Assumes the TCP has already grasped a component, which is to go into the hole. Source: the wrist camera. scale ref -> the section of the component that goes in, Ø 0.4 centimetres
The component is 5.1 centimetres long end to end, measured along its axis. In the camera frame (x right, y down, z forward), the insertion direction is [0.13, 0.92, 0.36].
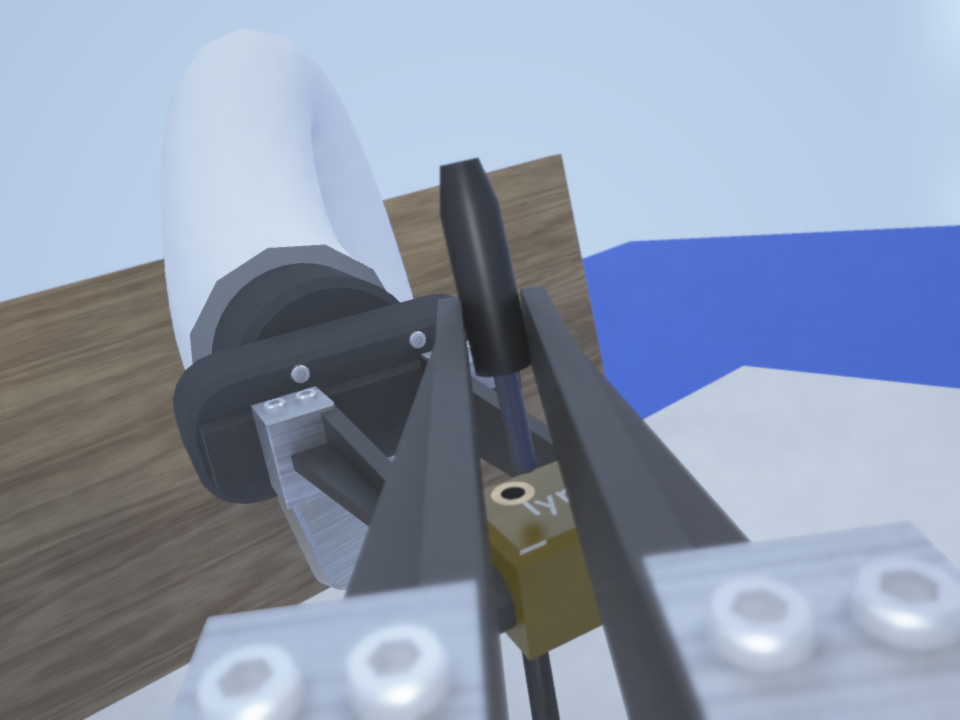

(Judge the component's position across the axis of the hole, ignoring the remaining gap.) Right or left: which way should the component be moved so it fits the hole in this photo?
left
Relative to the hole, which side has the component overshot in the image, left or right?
Right
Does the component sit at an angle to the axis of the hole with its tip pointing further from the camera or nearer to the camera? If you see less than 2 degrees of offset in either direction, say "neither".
Nearer
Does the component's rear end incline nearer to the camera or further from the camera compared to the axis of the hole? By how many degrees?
Further, 7 degrees
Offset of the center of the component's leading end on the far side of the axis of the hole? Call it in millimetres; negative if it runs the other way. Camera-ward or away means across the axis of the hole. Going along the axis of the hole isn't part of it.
-2.6
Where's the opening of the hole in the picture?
(512, 493)
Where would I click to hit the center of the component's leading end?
(526, 470)
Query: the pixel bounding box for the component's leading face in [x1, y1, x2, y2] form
[518, 466, 534, 474]
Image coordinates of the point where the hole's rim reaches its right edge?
(525, 491)
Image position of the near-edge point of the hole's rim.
(513, 499)
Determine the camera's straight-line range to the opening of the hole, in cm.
14.2 cm
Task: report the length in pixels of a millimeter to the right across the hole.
5.9
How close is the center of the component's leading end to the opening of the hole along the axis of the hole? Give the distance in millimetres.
5.6 mm
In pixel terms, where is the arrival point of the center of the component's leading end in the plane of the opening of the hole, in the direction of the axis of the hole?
(529, 499)
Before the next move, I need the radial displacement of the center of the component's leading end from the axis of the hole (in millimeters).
3.8 mm
